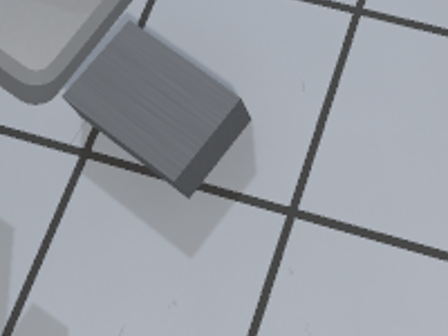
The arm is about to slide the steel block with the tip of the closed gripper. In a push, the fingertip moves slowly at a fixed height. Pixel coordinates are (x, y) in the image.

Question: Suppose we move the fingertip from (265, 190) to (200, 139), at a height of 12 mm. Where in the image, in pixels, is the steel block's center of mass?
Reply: (158, 108)

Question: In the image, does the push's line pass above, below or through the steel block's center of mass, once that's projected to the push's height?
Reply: Through it

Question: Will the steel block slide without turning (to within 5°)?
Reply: Yes.
